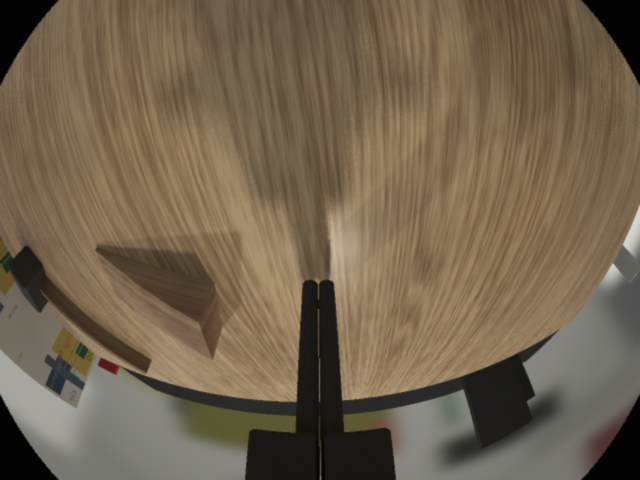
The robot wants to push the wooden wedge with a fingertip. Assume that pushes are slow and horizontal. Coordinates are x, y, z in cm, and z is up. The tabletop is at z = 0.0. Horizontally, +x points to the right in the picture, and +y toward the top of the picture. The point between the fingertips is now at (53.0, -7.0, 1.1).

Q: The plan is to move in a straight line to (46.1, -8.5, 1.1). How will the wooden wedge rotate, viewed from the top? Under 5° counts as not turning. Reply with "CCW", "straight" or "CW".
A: straight

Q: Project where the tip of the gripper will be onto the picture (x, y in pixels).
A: (197, 307)

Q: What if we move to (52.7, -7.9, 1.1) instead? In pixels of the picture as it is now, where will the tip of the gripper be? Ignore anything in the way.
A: (312, 307)

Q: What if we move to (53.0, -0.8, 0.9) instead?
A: (319, 157)
